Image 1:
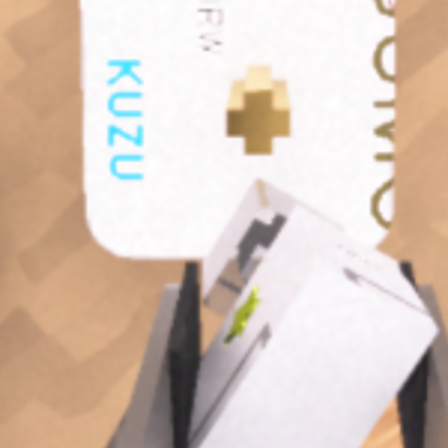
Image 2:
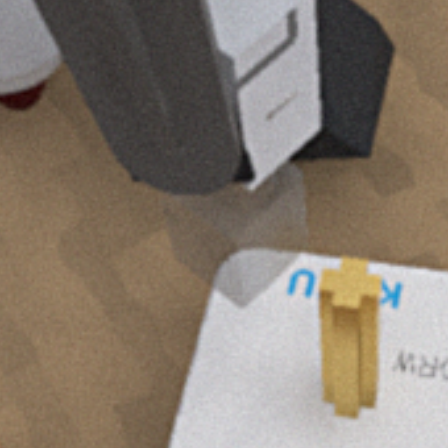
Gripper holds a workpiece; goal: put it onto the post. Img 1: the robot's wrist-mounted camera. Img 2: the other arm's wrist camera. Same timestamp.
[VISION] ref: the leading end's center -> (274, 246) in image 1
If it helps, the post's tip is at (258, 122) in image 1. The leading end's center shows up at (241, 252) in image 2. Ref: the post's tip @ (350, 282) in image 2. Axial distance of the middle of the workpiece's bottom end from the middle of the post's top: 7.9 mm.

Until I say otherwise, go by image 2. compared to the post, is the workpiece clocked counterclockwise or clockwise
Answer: clockwise

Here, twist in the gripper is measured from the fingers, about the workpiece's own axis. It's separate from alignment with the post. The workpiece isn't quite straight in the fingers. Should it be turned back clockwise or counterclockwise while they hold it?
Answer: It should be turned back counterclockwise, 32 degrees.

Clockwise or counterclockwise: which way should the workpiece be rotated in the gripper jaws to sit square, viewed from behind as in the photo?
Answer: Counterclockwise

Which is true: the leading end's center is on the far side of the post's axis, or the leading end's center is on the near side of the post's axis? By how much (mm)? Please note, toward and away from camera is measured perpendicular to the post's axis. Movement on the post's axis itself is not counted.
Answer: 2.1 mm to the far side

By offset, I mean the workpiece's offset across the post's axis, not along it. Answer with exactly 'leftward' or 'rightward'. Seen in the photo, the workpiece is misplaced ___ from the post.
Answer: leftward

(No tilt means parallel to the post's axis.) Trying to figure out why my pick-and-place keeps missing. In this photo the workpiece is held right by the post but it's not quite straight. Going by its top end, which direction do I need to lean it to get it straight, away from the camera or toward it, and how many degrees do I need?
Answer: Away from the camera, 3°

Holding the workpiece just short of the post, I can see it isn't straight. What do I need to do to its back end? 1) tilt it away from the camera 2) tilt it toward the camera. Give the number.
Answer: 1

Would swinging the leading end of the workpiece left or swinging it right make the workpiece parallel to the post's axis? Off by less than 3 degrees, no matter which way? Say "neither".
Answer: neither
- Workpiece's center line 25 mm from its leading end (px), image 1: (286, 294)
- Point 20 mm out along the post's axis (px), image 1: (258, 144)
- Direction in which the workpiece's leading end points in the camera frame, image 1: [-0.09, -0.09, 0.99]
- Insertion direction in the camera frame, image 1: [-0.03, -0.09, 1.00]
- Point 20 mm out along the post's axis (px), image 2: (349, 209)
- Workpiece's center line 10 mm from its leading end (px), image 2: (235, 217)
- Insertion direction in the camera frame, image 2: [0.02, 0.49, 0.87]
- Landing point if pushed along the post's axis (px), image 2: (244, 279)
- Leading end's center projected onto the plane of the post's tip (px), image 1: (273, 234)

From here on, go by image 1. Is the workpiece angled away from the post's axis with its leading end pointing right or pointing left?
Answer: Left

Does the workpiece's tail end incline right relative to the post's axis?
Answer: Yes
